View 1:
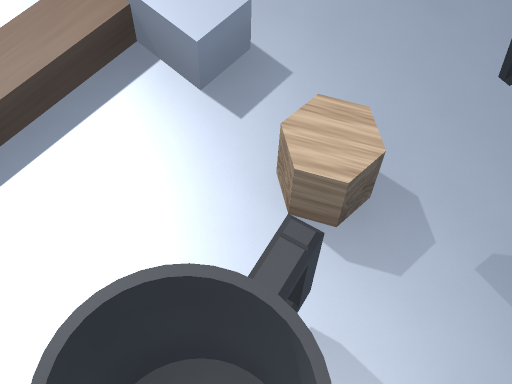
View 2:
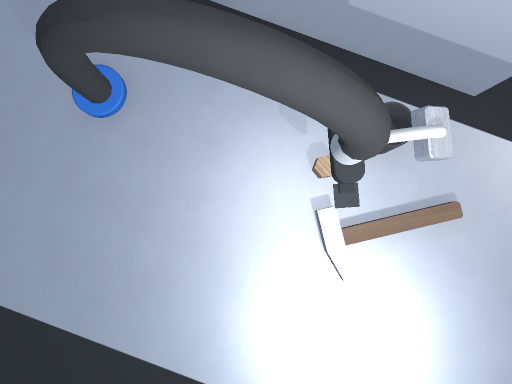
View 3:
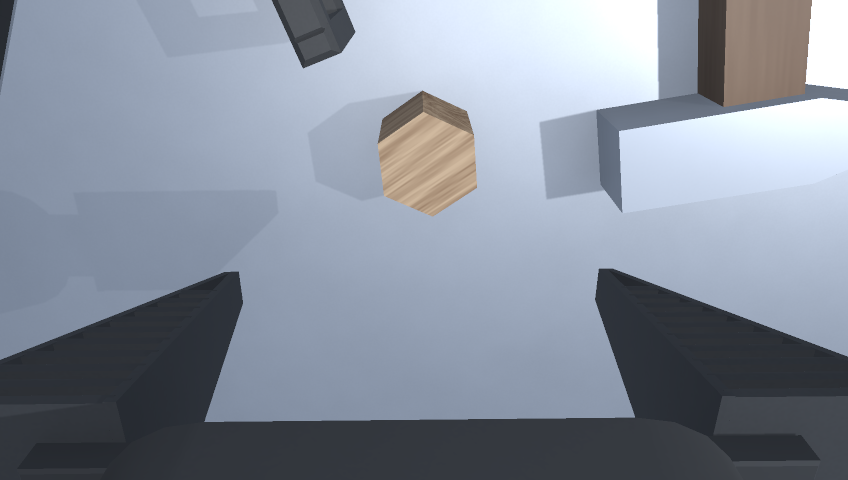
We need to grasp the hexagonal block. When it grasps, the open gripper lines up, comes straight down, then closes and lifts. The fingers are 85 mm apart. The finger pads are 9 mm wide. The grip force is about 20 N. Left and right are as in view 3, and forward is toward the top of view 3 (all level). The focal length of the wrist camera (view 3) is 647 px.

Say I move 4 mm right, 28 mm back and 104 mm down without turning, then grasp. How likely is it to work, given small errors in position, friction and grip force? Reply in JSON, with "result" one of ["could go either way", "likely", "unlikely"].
{"result": "unlikely"}

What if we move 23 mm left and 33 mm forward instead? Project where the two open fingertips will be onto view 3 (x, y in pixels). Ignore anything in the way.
[118, 156] and [509, 153]

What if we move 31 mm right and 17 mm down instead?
[375, 254] and [698, 252]

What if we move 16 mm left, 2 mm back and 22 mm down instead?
[202, 255] and [516, 253]

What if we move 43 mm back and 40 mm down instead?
[287, 345] and [550, 342]

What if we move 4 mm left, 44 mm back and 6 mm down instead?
[249, 416] and [558, 413]

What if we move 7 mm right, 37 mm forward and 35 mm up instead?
[202, 196] and [715, 193]

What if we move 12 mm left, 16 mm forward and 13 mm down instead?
[198, 203] and [543, 201]

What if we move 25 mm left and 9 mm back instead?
[140, 319] and [489, 316]
